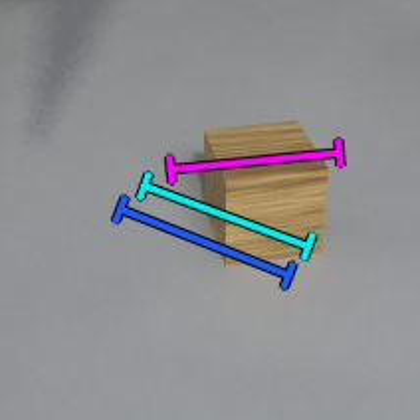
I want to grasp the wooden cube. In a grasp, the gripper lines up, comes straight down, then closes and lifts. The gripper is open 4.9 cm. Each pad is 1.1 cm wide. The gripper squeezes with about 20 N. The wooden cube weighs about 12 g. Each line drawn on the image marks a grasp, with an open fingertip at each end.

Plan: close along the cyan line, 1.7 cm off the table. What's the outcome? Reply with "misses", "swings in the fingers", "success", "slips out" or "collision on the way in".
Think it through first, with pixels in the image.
Open fingertips: (144, 185) and (308, 246)
Way in: clear.
The fingers overlap it by 1.0 cm from their tips.
They meet a corner or a slope.
That's too steep for friction to hold.
Answer: slips out
